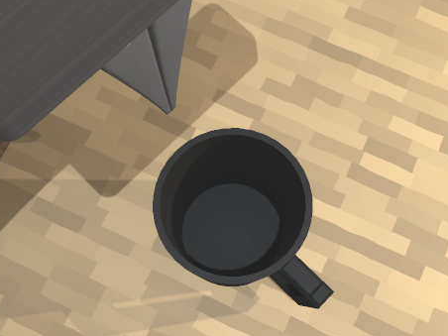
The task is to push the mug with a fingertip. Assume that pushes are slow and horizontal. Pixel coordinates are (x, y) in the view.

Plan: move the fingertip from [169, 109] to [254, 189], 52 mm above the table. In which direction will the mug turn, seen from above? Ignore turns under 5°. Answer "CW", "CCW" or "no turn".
CW
